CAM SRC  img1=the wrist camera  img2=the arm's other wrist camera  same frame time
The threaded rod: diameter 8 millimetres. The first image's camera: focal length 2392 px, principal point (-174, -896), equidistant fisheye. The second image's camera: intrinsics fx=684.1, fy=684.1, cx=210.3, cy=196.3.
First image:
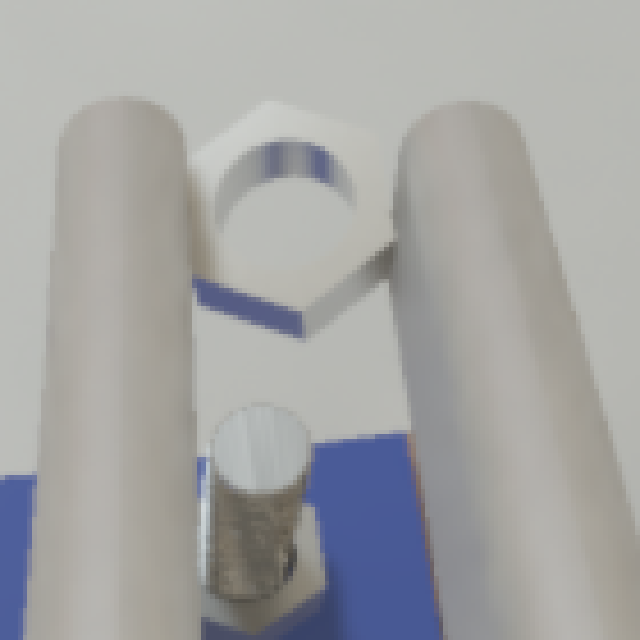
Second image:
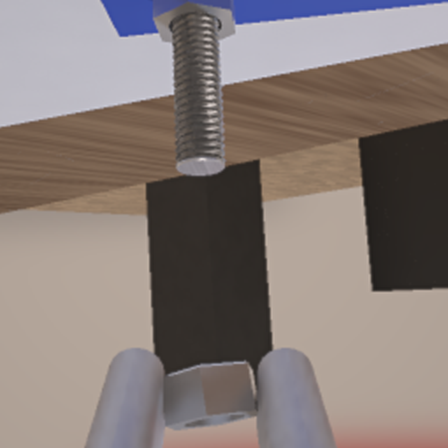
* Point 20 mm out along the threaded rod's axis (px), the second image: (205, 295)
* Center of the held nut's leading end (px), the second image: (207, 372)
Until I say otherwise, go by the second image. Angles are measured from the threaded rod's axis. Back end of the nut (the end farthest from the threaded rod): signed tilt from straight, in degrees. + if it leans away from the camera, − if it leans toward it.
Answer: -8°
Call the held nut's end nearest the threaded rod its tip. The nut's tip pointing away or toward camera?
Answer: away
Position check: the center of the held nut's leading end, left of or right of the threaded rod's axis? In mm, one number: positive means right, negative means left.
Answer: -0.2
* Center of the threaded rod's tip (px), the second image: (200, 168)
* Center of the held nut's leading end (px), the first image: (290, 238)
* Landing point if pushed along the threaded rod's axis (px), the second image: (199, 173)
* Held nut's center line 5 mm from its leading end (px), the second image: (212, 407)
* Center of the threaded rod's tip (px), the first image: (261, 448)
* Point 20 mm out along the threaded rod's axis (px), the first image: (277, 341)
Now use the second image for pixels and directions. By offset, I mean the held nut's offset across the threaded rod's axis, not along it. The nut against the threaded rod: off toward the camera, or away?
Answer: away
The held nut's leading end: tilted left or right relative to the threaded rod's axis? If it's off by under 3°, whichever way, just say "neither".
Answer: Left
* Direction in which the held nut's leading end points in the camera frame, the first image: [0.22, 0.72, 0.66]
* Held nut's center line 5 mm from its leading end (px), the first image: (285, 213)
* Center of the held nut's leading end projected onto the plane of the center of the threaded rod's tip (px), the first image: (263, 418)
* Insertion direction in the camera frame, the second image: [-0.04, -0.96, 0.29]
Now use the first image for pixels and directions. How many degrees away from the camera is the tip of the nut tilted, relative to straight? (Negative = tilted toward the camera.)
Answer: 8°
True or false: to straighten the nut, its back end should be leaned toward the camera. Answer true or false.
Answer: false
